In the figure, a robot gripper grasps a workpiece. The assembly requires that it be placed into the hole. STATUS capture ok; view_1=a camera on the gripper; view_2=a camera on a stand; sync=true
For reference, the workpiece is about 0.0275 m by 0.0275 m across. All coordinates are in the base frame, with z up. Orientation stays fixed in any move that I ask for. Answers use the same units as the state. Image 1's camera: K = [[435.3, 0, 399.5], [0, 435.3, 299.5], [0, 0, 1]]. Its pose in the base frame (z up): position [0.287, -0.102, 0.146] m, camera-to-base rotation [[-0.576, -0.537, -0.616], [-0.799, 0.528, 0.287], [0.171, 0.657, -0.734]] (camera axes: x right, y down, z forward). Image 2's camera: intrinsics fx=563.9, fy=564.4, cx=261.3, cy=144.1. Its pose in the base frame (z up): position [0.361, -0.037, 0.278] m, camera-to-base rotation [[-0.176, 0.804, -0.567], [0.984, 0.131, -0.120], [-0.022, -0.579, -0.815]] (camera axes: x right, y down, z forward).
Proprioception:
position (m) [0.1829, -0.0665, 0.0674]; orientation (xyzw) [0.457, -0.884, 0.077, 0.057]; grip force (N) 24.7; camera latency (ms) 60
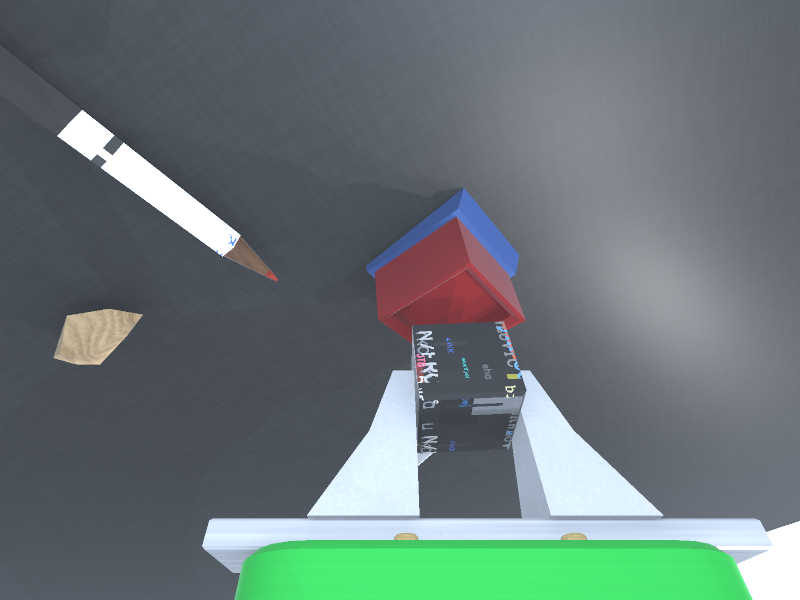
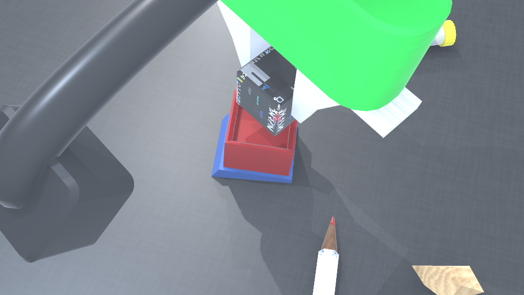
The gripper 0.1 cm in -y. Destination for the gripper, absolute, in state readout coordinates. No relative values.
[0.1829, -0.0675, 0.0674]

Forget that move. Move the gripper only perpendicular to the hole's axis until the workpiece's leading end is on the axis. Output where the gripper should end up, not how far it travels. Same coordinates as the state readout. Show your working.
Now at [0.1829, -0.0665, 0.0674]
Move by [0.0049, -0.0042, 0.0005]
x: 0.1829 + 0.0049 = 0.1878
y: -0.0665 - 0.0042 = -0.0707
z: 0.0674 + 0.0005 = 0.0679
=> [0.1878, -0.0707, 0.0679]
